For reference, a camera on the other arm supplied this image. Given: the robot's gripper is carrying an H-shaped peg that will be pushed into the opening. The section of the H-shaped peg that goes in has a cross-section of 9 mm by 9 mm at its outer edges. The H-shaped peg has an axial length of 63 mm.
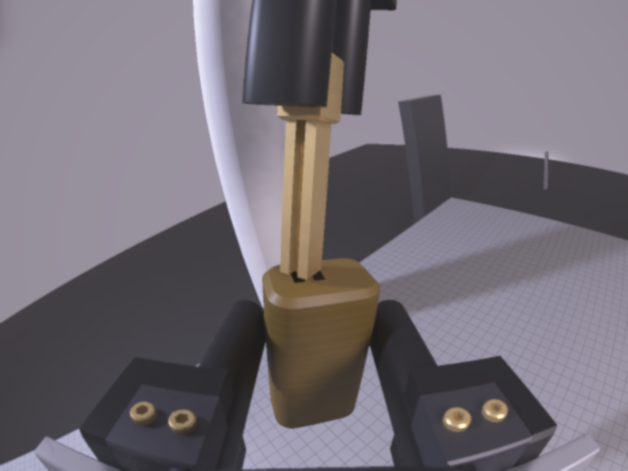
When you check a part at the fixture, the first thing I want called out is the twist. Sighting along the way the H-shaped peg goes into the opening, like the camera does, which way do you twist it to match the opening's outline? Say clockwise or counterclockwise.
counterclockwise
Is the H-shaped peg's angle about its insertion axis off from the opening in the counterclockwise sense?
No.
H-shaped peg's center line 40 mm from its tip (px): (308, 133)
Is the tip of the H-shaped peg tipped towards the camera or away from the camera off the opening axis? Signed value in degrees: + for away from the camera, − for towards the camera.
-6
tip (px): (300, 270)
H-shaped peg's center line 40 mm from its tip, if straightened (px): (305, 133)
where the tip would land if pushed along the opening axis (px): (300, 273)
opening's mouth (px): (306, 273)
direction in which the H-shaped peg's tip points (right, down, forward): [-0.06, 0.96, 0.29]
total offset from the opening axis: 0.2 cm
